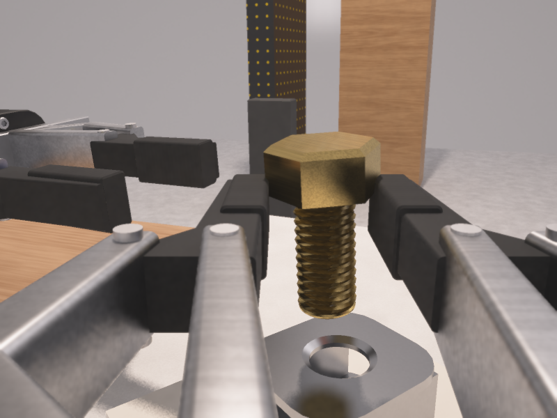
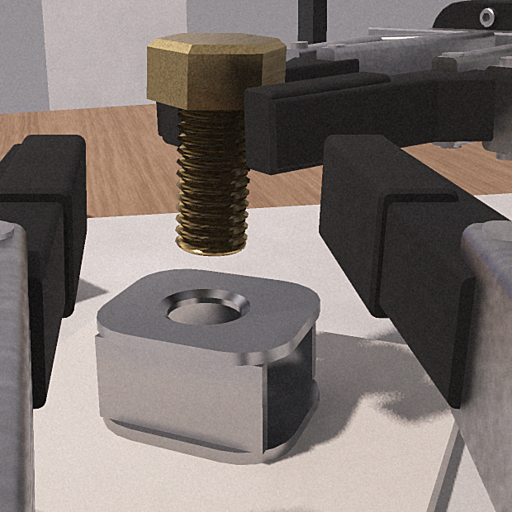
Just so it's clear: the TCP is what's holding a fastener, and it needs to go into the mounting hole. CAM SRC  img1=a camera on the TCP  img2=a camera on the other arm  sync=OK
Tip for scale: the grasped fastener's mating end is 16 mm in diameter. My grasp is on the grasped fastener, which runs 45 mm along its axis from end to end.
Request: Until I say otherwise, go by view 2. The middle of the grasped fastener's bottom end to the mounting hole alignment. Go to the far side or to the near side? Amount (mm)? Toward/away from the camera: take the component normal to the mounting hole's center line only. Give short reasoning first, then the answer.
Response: View 2: leading end at (211, 244), mounting hole at (204, 306)
View 1: leading end at (327, 304), mounting hole at (339, 355)
Let g be the gap along the axis, d the offset away from view 2's camera, and s the offset to the right in view 2
s ≈ 1.9 mm
In view 2 it looks 13.3 mm out along the axis: 0.92 g + 0.39 d = 13.3
In view 1 it looks -3.6 mm across the axis (right is positive): 0.92 d - 0.39 s = -3.6
Solving: g = 15.8 mm, d = -3.1 mm
Final answer: far side, 3.1 mm

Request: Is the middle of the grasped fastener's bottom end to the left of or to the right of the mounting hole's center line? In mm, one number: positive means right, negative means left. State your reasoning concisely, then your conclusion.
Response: Leading end at (211, 244), mounting hole at (204, 306)
Gap along the axis ≈ 15.8 mm
Pushed straight in, it lands at (212, 311)
Its miss has a component of 8.4 px right
Scale that way ≈ 4.43 px/mm
Offset = 8.4 / 4.43 = 1.9 mm
Final answer: 1.9

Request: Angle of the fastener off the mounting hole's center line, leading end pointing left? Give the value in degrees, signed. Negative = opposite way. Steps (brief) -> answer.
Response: Leading end at (211, 244)
30 mm back along its center line: (215, 110)
If it were straight, that would be at (207, 109)
The difference has a component of 7.5 px right
At about 4.78 px/mm, that's 7.5 / 4.78 = 1.6 mm
Its back end leans asin(1.6 / 30) = 3° that way, so its leading end points left
Final answer: 3
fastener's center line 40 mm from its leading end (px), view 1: (322, 160)
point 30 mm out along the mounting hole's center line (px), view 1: (341, 256)
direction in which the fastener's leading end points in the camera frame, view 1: [0.06, 0.94, 0.33]
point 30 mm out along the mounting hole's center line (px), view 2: (200, 178)
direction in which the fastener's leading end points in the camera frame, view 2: [0.00, 0.96, 0.29]
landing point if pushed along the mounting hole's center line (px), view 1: (326, 355)
